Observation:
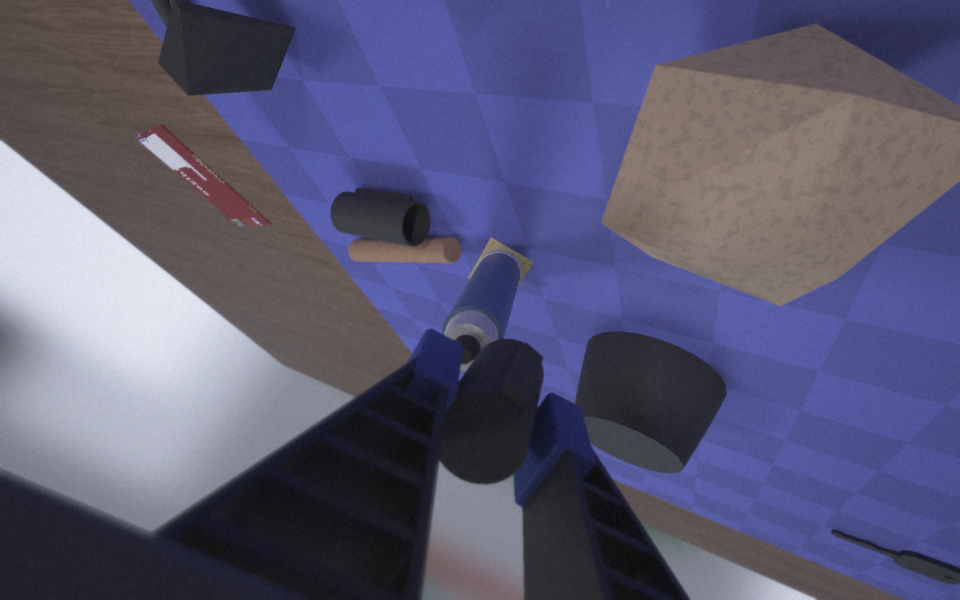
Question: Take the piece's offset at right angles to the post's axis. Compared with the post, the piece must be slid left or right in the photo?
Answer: Left
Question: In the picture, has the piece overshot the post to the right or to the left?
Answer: It has overshot to the right.
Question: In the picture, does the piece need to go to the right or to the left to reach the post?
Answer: It needs to go to the left.
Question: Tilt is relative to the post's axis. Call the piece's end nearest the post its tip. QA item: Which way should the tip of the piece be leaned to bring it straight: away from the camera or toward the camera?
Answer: The tip should be leaned 6.3° toward the camera.
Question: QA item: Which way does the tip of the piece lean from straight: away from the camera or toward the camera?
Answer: The tip leans 6.3° away from the camera.
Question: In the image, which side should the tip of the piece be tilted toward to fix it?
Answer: Left
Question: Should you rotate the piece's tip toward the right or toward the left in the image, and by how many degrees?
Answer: Toward the left, 4.4°
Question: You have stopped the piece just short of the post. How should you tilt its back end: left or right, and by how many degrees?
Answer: Right, 4.4°
